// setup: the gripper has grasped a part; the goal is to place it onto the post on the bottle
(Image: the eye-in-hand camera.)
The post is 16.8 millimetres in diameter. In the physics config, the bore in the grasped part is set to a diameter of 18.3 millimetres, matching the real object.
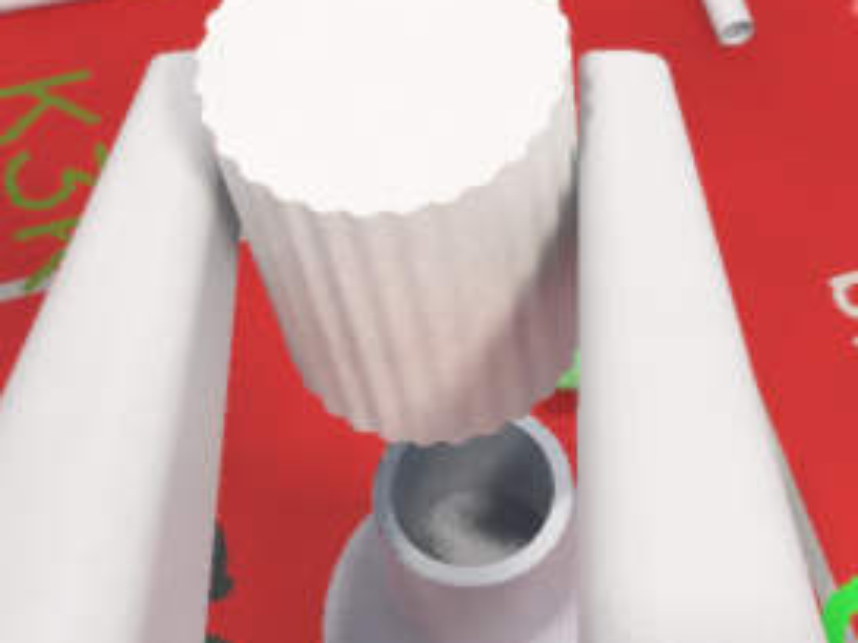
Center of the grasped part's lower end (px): (437, 304)
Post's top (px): (472, 488)
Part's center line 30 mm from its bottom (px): (386, 72)
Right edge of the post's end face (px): (571, 475)
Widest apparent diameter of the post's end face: 201 px
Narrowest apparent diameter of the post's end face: 185 px
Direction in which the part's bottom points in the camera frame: [0.04, 0.56, 0.83]
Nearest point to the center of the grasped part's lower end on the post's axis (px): (457, 351)
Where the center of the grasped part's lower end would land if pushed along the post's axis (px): (455, 446)
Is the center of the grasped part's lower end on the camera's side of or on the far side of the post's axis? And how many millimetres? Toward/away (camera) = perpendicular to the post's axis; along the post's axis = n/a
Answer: Far side, 4.1 mm
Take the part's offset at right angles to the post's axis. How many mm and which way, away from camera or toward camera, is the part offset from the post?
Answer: 4.1 mm away from the camera.
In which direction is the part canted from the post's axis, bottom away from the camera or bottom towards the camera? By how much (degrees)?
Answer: Away, 0.6°
